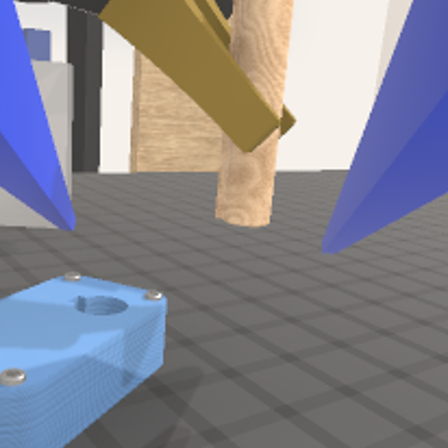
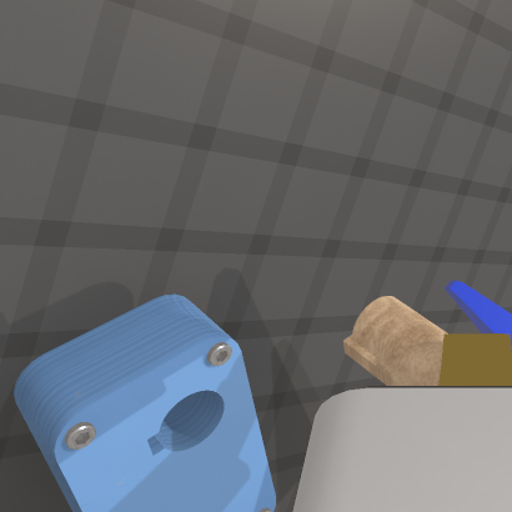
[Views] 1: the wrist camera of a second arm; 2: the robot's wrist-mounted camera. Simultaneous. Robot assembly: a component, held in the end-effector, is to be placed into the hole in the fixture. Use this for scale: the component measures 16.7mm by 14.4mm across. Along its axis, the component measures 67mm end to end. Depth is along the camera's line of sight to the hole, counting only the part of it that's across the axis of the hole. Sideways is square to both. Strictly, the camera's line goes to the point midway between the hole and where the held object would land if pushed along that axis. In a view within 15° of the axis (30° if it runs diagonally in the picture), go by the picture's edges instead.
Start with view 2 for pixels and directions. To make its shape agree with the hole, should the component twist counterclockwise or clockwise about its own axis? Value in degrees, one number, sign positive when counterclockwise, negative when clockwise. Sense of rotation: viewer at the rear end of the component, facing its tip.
-2
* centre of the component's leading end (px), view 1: (245,221)
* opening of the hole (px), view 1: (101,305)
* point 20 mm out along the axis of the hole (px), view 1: (103,242)
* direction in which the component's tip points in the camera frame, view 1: [-0.07, 0.96, 0.27]
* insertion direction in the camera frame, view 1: [-0.07, 0.96, 0.27]
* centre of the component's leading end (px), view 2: (375,323)
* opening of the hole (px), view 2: (192,420)
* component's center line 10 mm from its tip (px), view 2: (405,344)
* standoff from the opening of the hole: 27.5 mm
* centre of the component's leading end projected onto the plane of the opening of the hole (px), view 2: (302,270)
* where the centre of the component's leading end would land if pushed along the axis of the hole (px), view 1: (237,305)
